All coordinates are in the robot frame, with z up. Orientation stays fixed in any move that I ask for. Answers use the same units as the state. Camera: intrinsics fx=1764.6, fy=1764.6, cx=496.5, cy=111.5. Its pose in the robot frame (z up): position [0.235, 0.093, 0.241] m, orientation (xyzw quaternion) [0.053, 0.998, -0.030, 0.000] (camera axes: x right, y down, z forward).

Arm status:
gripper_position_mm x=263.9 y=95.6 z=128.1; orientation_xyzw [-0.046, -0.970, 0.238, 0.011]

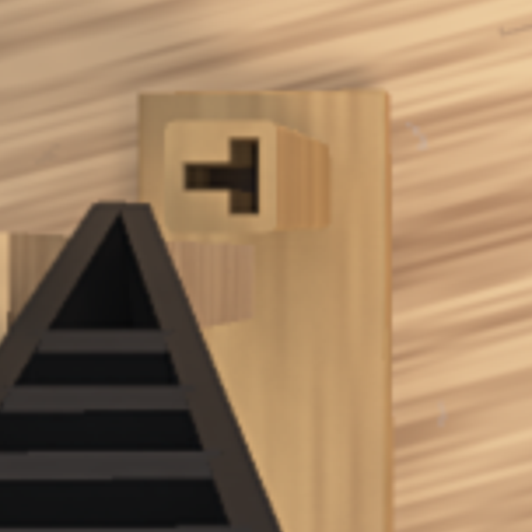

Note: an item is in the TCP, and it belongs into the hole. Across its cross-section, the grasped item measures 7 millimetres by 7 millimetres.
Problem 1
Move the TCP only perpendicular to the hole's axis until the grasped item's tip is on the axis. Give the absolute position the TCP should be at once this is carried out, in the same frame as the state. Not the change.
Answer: x=262.9 y=85.4 z=128.1
